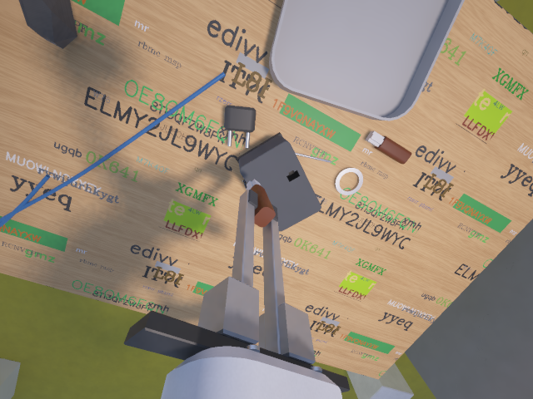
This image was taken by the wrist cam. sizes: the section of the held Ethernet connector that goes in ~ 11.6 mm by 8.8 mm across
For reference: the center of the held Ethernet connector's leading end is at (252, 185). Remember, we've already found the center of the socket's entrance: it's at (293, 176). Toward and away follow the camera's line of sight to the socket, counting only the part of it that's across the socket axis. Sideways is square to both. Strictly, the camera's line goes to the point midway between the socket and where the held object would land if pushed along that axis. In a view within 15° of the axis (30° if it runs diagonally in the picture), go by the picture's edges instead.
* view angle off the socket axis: 23°
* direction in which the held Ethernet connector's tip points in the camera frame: [-0.17, -0.48, 0.86]

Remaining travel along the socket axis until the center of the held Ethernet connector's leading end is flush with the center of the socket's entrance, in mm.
Hard to tell from this far: about 7 to 33 mm. A closer look would settle it.
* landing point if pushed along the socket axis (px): (250, 175)

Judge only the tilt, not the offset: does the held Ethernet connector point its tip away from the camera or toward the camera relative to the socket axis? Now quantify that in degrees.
toward, 4°

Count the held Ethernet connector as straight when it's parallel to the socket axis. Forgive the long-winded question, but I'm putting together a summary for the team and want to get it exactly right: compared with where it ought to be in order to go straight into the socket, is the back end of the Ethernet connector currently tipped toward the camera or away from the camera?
Away

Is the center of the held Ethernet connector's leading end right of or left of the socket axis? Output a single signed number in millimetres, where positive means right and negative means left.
-37.9

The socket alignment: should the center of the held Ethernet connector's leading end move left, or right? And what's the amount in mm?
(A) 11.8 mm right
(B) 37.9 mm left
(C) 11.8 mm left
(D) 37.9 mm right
D

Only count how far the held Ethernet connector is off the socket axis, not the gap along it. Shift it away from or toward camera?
Away

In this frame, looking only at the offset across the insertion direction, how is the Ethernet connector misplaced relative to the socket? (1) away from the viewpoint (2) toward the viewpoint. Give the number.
2

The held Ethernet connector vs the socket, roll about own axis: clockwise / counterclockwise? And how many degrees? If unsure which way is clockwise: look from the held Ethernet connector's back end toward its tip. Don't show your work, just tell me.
counterclockwise, 20°

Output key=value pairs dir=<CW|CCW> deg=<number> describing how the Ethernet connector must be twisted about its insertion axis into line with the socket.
dir=CW deg=20
